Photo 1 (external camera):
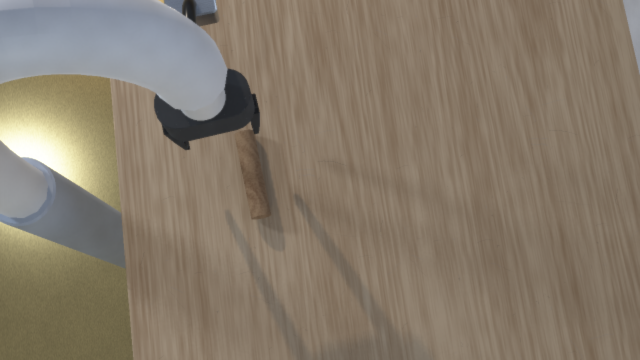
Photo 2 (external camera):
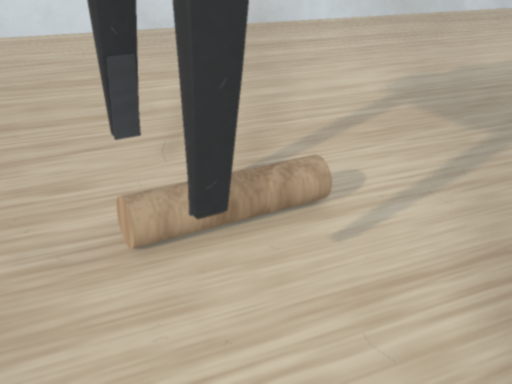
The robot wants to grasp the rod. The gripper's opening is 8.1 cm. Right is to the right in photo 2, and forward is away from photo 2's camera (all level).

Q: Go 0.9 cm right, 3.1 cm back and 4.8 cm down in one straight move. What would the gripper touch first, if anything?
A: The rod
